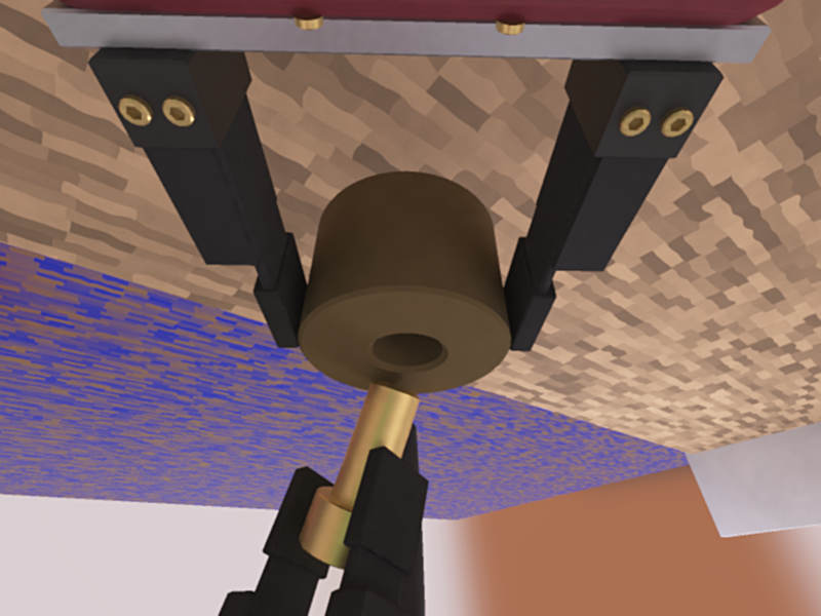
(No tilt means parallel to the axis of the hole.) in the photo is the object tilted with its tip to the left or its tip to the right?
right
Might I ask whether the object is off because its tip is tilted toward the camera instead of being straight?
Yes
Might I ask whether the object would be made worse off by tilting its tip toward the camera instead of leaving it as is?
Yes
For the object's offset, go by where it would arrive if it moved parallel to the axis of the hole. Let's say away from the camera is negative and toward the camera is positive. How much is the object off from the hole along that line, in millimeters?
-19 mm
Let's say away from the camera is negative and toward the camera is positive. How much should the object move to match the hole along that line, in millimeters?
+19 mm
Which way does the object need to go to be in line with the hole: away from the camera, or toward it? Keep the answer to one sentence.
It needs to go toward the camera.
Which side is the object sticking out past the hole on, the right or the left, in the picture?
left
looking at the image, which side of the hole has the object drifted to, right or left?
left
